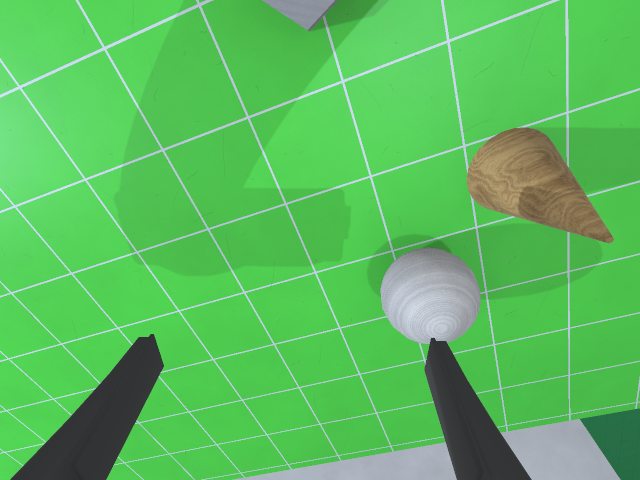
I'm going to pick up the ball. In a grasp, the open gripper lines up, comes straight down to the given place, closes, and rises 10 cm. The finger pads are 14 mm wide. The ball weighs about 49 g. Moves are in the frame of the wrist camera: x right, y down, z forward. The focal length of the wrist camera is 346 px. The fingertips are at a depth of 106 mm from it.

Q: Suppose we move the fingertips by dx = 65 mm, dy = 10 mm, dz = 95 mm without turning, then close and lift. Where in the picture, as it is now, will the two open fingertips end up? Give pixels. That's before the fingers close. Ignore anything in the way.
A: [346, 315] and [487, 317]

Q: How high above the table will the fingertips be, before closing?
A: 30 mm

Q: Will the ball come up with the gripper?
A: Yes
